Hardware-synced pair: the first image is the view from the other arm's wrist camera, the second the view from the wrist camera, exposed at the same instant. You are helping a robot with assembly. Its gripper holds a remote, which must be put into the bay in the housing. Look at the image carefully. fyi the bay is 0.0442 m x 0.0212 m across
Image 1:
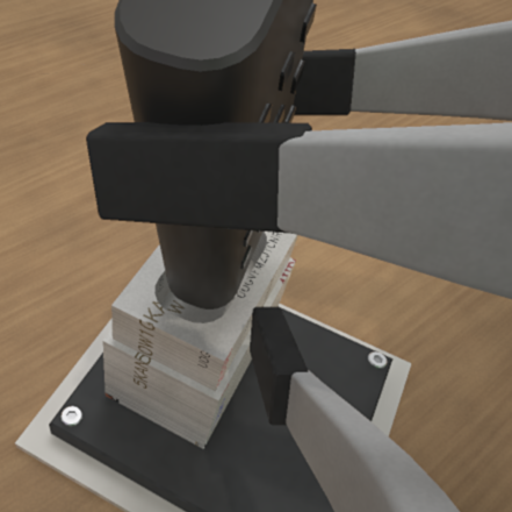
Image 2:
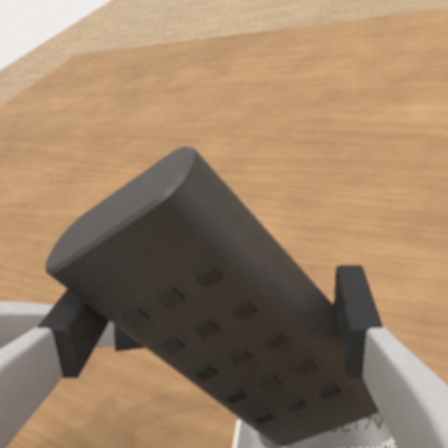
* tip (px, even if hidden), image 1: [221, 239]
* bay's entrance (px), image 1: [213, 263]
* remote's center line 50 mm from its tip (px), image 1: [224, 117]
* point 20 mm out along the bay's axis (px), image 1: [224, 211]
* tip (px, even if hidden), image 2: [327, 403]
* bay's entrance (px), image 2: [325, 417]
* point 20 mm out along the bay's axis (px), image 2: [309, 380]
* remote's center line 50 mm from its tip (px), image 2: [220, 305]
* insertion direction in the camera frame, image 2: [0.28, 0.71, 0.65]
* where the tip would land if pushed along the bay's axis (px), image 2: [332, 417]
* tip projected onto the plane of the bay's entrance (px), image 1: [217, 258]

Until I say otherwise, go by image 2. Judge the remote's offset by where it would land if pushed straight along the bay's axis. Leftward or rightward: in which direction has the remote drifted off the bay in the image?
Rightward

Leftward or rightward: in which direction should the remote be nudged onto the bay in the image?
Leftward

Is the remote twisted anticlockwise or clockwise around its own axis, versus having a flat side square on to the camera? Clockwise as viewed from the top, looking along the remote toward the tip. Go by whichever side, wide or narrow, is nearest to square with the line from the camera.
clockwise

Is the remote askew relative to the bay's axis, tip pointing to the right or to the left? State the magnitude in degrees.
right, 18 degrees

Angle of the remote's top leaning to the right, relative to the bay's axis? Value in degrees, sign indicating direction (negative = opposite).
-18

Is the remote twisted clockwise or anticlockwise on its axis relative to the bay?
anticlockwise

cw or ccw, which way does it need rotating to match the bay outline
cw

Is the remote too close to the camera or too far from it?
Too close

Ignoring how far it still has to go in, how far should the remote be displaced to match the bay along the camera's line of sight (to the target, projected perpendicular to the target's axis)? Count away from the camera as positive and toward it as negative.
+1 mm

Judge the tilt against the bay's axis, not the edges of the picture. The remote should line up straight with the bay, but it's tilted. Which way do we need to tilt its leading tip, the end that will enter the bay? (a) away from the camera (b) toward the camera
a

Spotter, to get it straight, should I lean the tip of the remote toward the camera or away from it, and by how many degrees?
Away from the camera, 7°
